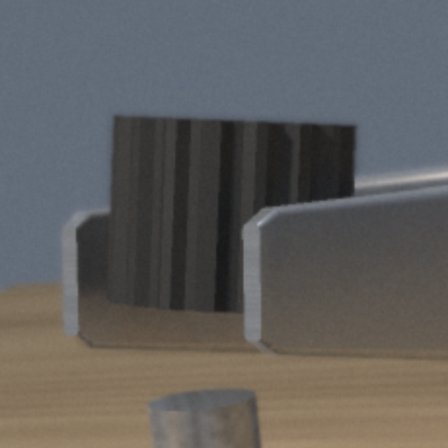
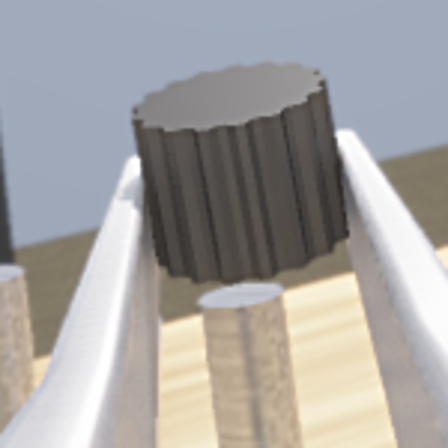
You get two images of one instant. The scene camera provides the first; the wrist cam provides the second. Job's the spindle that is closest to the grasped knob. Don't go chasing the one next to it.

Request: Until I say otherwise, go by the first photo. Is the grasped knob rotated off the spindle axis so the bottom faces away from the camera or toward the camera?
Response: toward
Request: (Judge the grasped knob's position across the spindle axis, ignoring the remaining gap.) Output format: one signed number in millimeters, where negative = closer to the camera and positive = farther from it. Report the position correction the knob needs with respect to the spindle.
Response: -5.7
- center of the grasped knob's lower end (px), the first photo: (228, 305)
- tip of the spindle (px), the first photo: (202, 399)
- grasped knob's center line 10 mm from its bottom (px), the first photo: (232, 182)
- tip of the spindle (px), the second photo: (241, 295)
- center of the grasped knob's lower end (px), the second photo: (254, 240)
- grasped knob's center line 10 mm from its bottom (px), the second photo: (236, 143)
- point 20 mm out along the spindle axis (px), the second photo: (215, 99)
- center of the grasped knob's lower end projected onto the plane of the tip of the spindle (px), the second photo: (263, 307)
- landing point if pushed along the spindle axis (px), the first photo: (236, 383)
